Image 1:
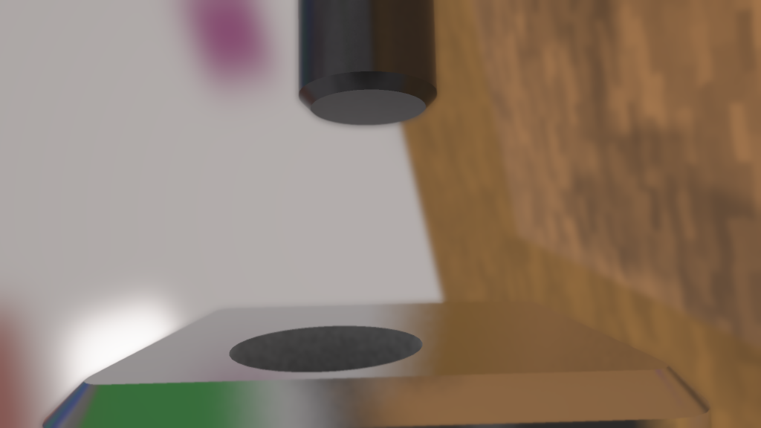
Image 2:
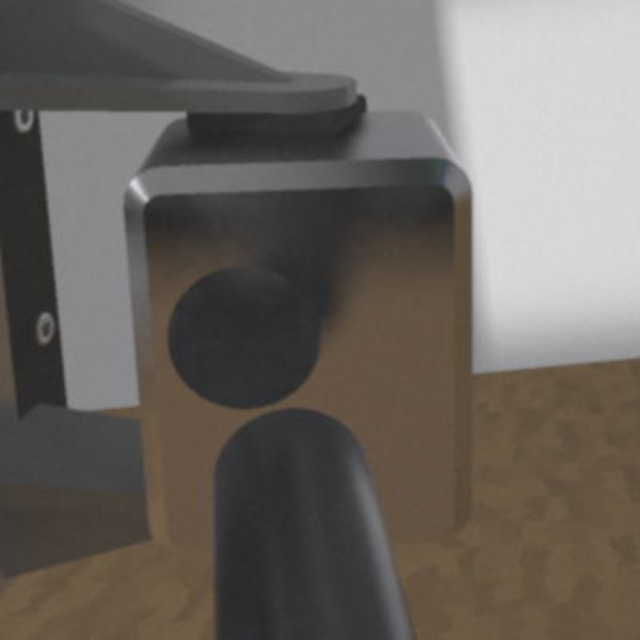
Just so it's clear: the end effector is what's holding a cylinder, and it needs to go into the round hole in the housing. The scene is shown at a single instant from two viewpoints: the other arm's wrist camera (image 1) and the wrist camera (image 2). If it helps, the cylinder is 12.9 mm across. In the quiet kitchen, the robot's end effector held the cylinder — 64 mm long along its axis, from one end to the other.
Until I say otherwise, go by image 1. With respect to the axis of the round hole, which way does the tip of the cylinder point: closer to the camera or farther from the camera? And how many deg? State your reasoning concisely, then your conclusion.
Tip at (368, 109)
10 mm back along its center line: (366, 7)
If it were straight, that would be at (365, 3)
The difference has a component of 3.8 px farther from the camera
At about 4.75 px/mm, that's 3.8 / 4.75 = 0.8 mm
Its rear end leans asin(0.8 / 10) = 5° that way, so its tip points closer to the camera
=> closer, 5 degrees
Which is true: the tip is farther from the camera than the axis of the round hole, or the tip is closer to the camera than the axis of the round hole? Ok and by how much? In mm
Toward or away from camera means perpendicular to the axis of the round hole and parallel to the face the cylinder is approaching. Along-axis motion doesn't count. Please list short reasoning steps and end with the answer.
Image 1: tip at (368, 109), round hole at (327, 344)
Image 2: tip at (290, 472), round hole at (244, 339)
Let g be the gap along the axis, d the offset away from image 1's camera, and s the offset to the right in image 1
s ≈ 4.0 mm
In image 1 it looks 20.9 mm out along the axis: 0.97 g + 0.23 d - 0.01 s = 20.9
In image 2 it looks 5.2 mm across the axis (right is positive): 0.98 d + 0.21 s = 5.2
Solving: g = 20.5 mm, d = 4.4 mm
=> farther, 4.4 mm
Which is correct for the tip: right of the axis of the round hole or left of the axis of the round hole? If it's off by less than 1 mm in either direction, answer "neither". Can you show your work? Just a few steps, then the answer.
Tip at (368, 109), round hole at (327, 344)
Gap along the axis ≈ 20.4 mm
Pushed straight in, it lands at (373, 331)
Its miss has a component of 45.8 px right
Scale that way ≈ 11.53 px/mm
Offset = 45.8 / 11.53 = 4.0 mm
=> right
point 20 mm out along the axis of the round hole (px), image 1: (322, 103)
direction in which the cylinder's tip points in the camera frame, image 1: [0.02, 0.99, -0.11]
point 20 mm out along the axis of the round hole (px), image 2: (232, 432)
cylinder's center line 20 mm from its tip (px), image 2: (312, 625)
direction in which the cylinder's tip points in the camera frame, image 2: [-0.14, -0.24, 0.96]
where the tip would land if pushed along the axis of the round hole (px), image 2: (291, 371)
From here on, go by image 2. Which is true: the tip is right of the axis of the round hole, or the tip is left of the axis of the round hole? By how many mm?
right, 5.0 mm
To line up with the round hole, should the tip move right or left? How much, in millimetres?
left, 5.0 mm
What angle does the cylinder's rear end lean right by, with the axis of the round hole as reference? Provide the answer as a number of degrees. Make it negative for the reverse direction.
+5
